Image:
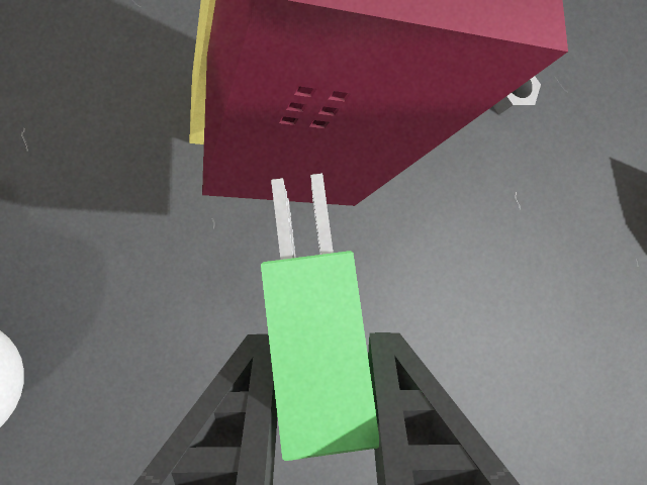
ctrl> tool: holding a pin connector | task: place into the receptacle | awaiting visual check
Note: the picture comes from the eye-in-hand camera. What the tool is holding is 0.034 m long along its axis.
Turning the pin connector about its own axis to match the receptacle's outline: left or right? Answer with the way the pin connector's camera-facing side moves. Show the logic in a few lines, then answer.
Across its tip, its midline runs from [275, 191] to [322, 185]
Matched to the receptacle, that would run from [275, 189] to [321, 187]
So it's rolled about 17° left
Answer: right
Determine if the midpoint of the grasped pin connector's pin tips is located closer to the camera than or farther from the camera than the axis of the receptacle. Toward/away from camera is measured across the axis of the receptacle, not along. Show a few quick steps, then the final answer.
Tip at [298, 188], receptacle at [312, 109]
Gap along the axis ≈ 13.8 mm
Pushed straight in, it lands at [298, 96]
Its miss has a component of 13.1 px closer to the camera
Scale that way ≈ 3.07 px/mm
Offset = 13.1 / 3.07 = 4.3 mm
Answer: closer
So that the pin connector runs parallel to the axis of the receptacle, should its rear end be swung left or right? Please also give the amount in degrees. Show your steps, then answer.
Tip at [298, 188]
30 mm back along its center line: [327, 411]
If it were straight, that would be at [299, 414]
The difference has a component of 28.0 px right
At about 7.79 px/mm, that's 28.0 / 7.79 = 3.6 mm
Its rear end leans asin(3.6 / 30) = 7° that way, so its tip points left
Answer: 7° left
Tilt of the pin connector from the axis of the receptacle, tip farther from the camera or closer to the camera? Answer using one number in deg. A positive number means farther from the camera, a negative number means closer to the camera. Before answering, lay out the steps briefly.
If it were straight, the pin connector would be seen about 73° from end-on
It's seen about 74° from end-on
Its rear end leans 74 - 73 = 1° farther from the camera, so its tip points closer to the camera
Answer: -1
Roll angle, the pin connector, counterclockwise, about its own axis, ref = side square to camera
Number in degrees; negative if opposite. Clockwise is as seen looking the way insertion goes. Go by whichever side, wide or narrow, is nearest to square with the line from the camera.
1
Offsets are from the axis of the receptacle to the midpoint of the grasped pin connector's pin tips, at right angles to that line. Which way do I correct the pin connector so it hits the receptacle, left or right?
right
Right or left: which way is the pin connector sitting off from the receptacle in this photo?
left
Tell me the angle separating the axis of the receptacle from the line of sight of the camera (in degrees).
65
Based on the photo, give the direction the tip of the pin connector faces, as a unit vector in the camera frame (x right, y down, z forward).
[-0.13, -0.98, 0.16]
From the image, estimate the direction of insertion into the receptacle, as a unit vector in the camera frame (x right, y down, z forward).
[-0.01, -0.98, 0.19]
